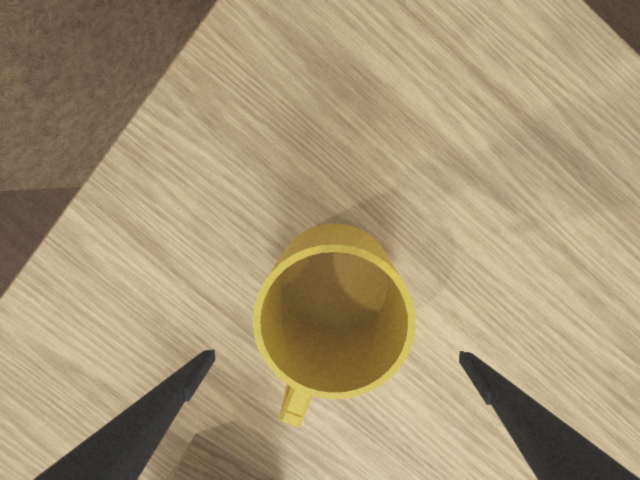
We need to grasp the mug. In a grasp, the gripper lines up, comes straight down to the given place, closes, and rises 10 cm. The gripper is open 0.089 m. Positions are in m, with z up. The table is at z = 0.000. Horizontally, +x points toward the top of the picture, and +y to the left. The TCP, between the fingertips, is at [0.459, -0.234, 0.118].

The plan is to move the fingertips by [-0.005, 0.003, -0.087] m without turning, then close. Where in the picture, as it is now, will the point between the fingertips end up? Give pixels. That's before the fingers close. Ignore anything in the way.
[330, 295]

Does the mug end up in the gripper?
Yes

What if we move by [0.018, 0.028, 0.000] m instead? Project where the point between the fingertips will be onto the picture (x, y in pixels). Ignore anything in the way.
[257, 306]

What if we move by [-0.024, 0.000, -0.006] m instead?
[335, 405]

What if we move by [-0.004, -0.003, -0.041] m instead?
[342, 323]

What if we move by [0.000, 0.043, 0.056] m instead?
[151, 460]

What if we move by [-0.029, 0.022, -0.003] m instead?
[278, 420]

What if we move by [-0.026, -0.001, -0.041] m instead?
[337, 367]

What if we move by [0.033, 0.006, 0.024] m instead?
[317, 287]

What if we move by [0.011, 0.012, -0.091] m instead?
[315, 267]
